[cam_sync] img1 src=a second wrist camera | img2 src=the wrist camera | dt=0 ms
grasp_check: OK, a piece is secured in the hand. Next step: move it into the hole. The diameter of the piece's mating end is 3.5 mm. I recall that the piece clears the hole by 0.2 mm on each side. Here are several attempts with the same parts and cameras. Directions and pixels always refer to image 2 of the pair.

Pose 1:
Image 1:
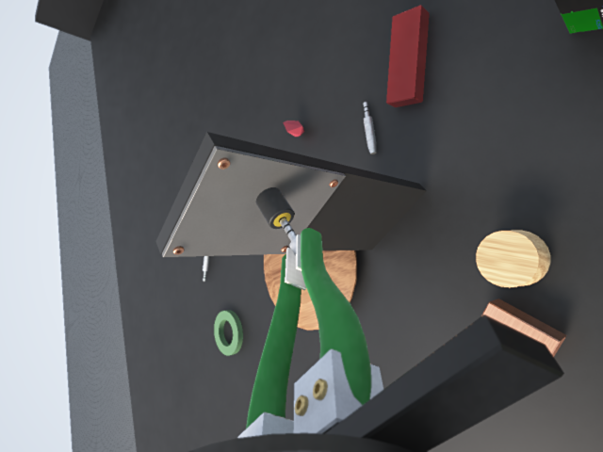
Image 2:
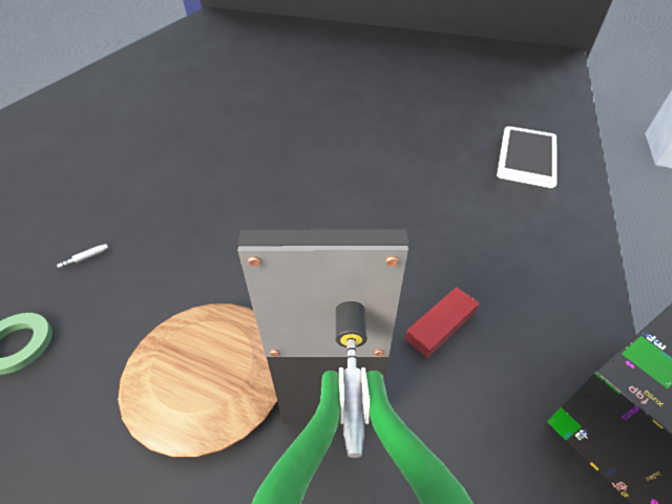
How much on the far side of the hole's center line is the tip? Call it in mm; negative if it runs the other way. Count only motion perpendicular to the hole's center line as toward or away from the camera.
0.0
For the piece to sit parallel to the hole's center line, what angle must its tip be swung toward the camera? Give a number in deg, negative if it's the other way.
0
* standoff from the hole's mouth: 0.2 mm

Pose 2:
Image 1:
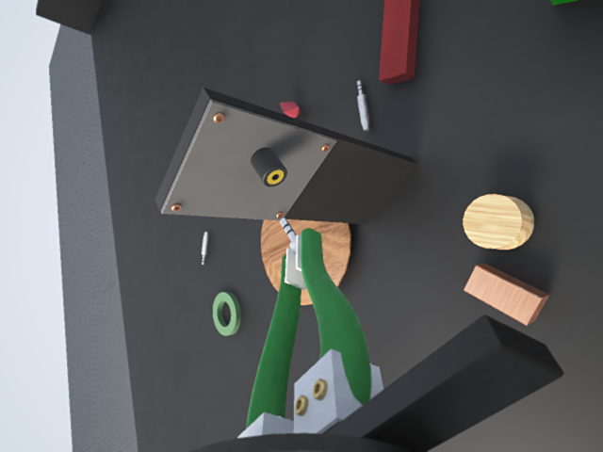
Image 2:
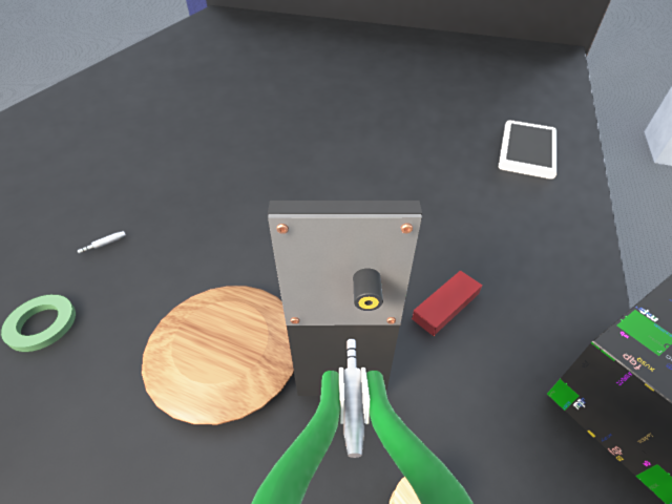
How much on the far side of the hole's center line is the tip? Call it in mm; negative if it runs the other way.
-3.0
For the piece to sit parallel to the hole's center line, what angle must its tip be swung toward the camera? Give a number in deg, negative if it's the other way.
0
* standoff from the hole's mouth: 20.9 mm

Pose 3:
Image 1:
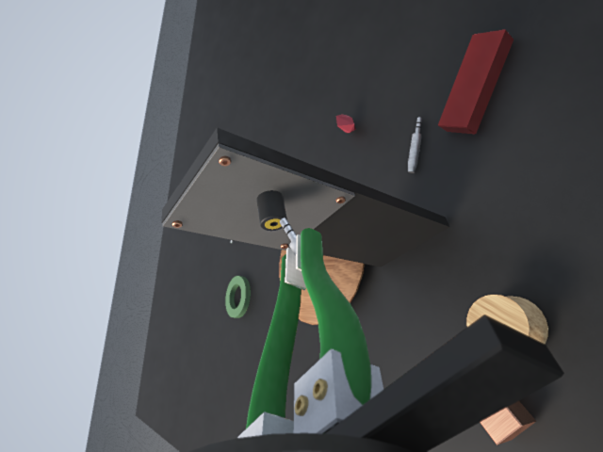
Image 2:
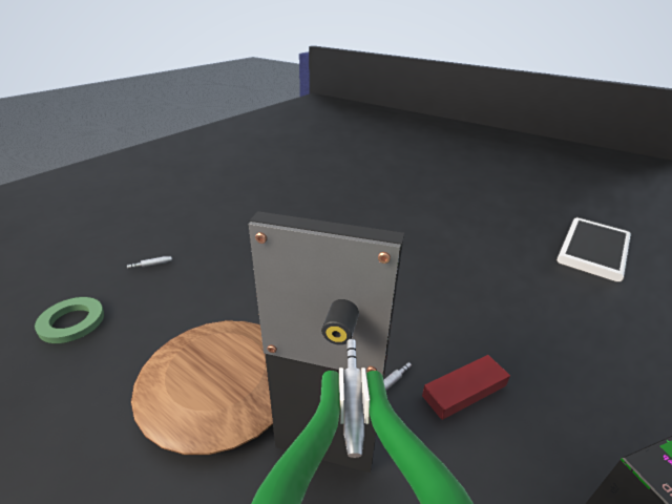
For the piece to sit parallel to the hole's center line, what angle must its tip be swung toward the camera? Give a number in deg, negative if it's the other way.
-9
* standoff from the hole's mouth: 1.8 mm

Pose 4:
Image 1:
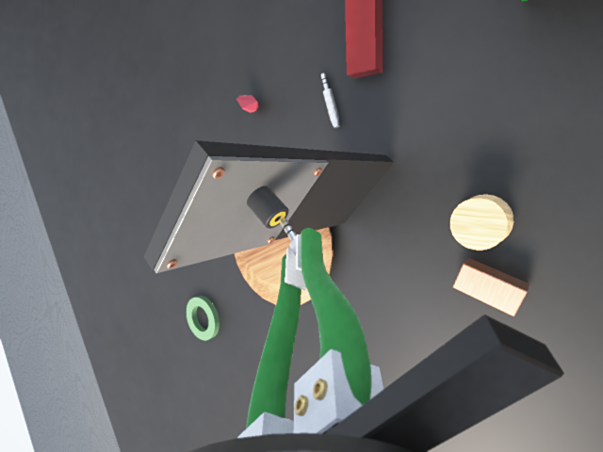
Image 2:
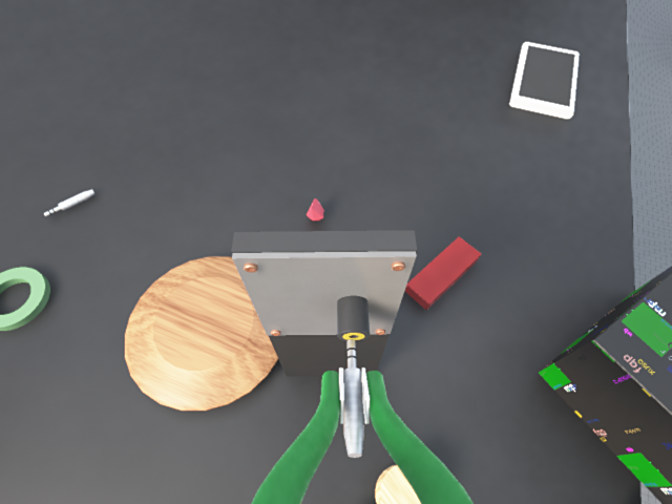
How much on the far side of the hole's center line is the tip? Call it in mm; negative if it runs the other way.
+3.6
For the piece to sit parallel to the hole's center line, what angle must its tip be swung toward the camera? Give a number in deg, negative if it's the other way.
+13
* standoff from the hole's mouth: 0.4 mm

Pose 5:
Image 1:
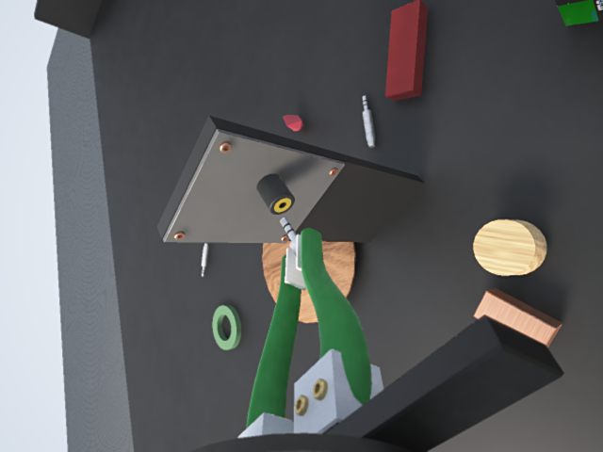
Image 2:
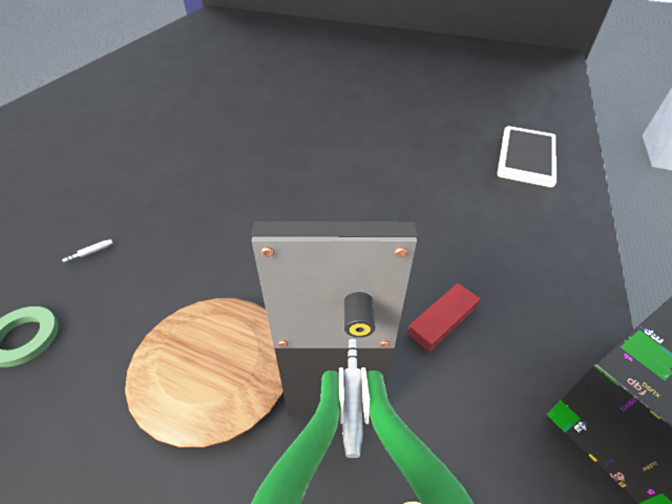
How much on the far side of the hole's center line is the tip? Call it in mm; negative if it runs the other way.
-1.6
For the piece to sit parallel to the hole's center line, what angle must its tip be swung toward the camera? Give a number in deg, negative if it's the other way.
-1
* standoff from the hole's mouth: 6.0 mm
